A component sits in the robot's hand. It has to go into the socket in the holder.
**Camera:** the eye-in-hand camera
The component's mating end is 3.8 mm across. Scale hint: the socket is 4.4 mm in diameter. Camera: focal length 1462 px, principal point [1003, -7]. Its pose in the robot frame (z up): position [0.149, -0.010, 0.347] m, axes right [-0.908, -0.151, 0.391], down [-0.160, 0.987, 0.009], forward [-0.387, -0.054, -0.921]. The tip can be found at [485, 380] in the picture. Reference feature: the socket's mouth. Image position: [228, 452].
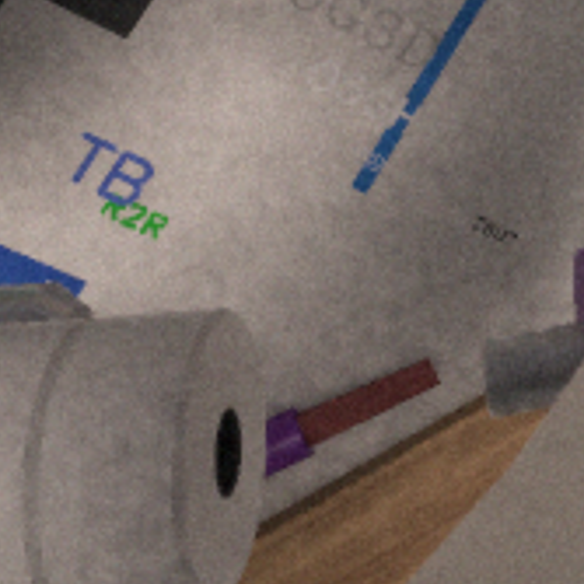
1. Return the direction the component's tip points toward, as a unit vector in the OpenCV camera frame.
[-0.91, 0.11, -0.40]
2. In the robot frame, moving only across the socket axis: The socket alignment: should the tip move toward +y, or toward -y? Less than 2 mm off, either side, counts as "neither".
+y
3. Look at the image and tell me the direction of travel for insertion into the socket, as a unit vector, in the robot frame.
[0.96, 0.20, -0.18]
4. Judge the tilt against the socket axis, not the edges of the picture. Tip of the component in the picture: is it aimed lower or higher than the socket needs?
lower
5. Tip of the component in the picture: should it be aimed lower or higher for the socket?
higher
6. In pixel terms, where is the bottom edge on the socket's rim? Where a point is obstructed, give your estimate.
[227, 494]
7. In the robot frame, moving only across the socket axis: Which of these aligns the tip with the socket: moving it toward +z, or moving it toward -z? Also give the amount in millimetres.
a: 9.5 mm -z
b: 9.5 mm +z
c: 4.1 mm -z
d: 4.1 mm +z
a
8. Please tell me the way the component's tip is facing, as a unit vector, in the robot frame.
[0.96, 0.27, 0.02]
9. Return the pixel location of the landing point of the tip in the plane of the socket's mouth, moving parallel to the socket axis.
[161, 410]
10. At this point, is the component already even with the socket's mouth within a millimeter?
No
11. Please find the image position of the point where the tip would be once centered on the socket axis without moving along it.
[511, 424]
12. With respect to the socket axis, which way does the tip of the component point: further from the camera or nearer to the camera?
Nearer
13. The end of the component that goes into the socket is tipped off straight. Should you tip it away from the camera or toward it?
away
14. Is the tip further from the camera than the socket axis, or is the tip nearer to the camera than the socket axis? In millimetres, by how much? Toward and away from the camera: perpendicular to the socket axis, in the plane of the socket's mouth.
10.7 mm nearer
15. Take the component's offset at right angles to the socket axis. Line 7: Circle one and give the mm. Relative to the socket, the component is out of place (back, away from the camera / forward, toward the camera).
Forward, toward the camera, 10.7 mm
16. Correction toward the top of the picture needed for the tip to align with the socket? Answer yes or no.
No
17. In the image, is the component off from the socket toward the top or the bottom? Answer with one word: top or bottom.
top
